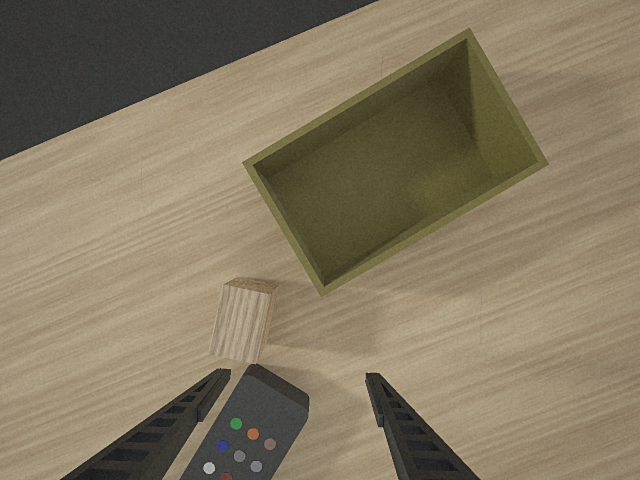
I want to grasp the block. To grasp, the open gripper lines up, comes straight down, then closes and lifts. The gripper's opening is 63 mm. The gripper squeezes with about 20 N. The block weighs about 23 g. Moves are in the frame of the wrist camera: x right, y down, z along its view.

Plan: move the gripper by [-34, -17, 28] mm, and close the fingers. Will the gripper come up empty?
Yes.

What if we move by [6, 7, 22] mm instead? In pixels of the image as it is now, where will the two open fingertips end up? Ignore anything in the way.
[252, 370] and [370, 374]

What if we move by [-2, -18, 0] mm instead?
[227, 335] and [361, 338]

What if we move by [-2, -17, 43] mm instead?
[246, 316] and [351, 319]

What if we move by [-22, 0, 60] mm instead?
[221, 336] and [318, 339]

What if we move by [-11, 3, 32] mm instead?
[227, 356] and [338, 359]

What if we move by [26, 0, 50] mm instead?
[294, 341] and [396, 344]

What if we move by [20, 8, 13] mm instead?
[276, 378] and [400, 382]

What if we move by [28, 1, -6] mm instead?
[288, 381] and [428, 385]
